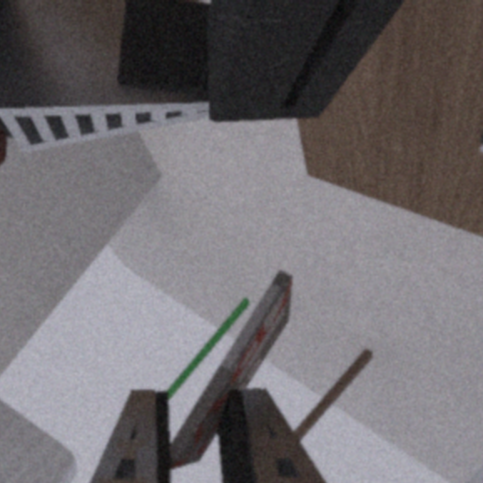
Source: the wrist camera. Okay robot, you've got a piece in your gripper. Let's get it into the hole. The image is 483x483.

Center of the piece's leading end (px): x=285, y=298
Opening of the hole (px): x=313, y=63
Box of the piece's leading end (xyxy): [279, 269, 293, 319]
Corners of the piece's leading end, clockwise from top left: x=279, y=269, x=293, y=275, x=289, y=319, x=279, y=314
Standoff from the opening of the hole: 33.4 mm
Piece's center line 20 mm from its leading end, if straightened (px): x=285, y=419
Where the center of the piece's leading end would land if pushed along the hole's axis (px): x=286, y=75
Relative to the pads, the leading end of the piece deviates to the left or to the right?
Right
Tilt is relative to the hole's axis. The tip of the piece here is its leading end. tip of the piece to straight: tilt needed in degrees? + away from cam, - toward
-13°
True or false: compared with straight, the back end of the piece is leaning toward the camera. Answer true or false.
true
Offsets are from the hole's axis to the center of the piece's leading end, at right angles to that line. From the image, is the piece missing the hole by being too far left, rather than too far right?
Yes
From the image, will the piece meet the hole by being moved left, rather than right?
No
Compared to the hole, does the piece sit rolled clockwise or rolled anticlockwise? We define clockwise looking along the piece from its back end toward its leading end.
Anticlockwise
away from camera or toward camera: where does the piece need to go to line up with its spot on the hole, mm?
toward camera, 1.6 mm
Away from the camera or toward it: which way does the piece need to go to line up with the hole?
toward
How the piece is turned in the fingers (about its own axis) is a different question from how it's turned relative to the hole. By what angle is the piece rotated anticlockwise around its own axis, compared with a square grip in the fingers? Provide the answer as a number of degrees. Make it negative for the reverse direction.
18
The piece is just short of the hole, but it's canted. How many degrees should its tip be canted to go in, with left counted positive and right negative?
+31°
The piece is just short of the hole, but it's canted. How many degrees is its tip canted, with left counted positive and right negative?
-31°
